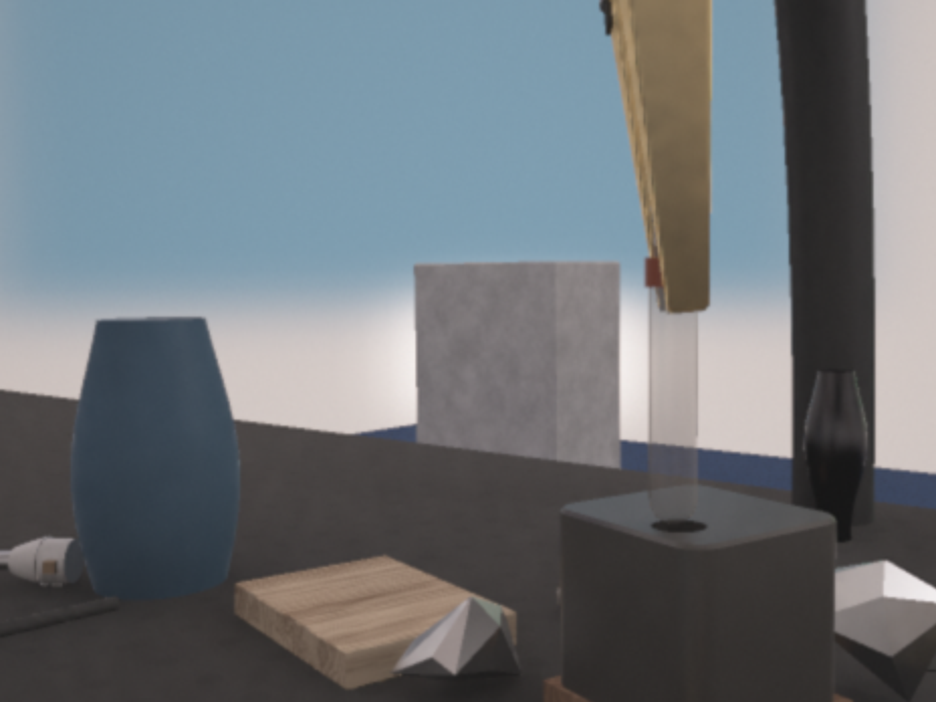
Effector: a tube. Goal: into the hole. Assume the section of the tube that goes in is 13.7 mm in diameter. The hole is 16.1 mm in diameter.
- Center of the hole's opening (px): [679, 526]
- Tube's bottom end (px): [673, 522]
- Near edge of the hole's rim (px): [679, 532]
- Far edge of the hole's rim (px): [679, 519]
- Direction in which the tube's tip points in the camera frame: [0.01, 1.00, 0.08]
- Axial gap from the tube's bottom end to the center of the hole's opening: 0.8 mm
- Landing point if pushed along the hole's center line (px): [673, 525]
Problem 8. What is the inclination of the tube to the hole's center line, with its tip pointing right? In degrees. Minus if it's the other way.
0
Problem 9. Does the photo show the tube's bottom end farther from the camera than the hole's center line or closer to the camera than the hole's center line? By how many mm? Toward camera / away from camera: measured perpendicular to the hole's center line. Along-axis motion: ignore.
Unclear from this view: somewhere between 1.0 mm closer and 9.0 mm farther. I'd look again from closer, or from another side.
